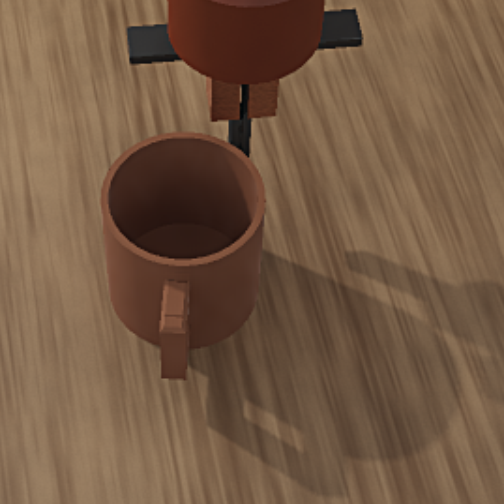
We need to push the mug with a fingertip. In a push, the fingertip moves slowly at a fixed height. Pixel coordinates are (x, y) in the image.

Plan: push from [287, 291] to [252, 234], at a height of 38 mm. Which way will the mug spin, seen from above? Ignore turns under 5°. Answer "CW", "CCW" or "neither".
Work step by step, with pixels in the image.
In the image, it goes mostly up.
The center of mass is at [182, 259]. Projected to the push's height, it's at [182, 253].
The push's line passes right of the center of mass.
Pushing up, right of the center of mass, turns it counterclockwise.
Answer: CCW
